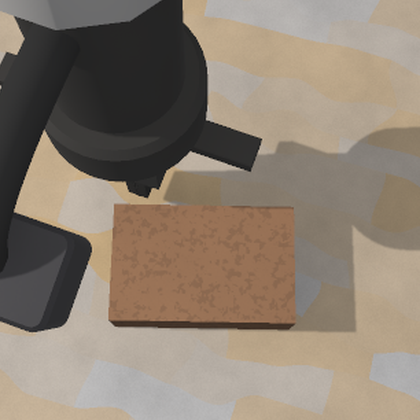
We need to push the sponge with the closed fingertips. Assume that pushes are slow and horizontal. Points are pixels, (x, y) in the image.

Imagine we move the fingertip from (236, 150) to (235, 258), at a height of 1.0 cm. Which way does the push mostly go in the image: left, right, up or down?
down

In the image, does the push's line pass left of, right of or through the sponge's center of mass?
Right of it

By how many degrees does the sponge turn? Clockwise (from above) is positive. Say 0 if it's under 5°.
26
